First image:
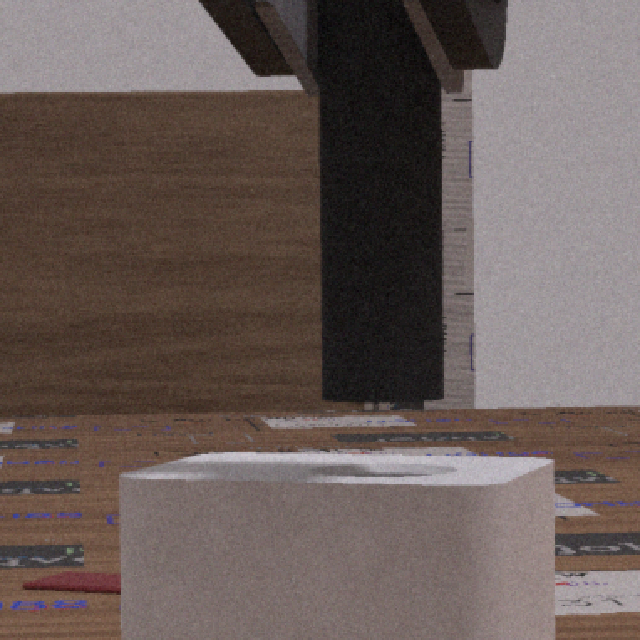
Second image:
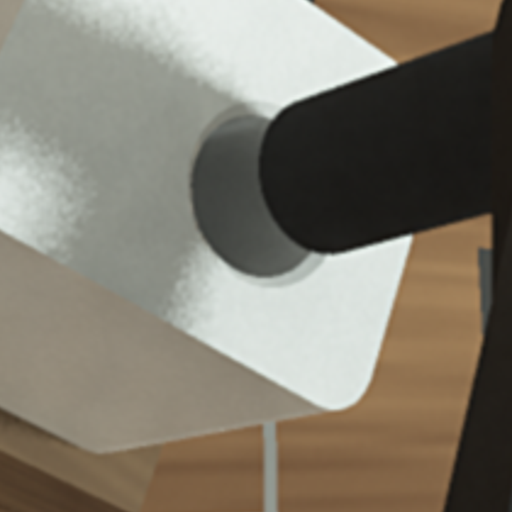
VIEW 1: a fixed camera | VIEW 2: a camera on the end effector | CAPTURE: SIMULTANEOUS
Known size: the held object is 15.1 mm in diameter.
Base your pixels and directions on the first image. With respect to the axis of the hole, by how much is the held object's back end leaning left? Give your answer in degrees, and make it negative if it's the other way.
0
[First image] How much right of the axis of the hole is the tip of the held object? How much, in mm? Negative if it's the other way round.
0
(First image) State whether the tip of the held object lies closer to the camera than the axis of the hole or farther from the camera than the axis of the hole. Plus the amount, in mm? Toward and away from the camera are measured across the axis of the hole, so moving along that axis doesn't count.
0 mm
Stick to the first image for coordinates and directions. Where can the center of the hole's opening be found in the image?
(383, 470)
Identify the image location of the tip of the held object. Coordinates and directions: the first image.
(383, 398)
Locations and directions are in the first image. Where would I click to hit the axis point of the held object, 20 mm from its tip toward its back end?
(381, 237)
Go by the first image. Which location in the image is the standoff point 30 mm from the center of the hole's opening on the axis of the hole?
(381, 228)
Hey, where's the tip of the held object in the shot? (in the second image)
(323, 175)
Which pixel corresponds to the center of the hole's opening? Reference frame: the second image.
(267, 193)
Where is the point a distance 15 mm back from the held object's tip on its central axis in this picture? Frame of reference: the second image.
(428, 142)
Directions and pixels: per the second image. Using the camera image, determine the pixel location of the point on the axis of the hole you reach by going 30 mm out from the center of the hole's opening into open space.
(474, 128)
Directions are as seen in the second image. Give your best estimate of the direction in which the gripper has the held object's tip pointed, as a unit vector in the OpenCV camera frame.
[-0.72, 0.29, 0.63]
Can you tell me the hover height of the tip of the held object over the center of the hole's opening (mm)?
9
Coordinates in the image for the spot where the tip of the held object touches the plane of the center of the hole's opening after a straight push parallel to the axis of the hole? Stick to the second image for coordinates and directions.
(267, 193)
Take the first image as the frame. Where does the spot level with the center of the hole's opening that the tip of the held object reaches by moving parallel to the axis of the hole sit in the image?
(383, 470)
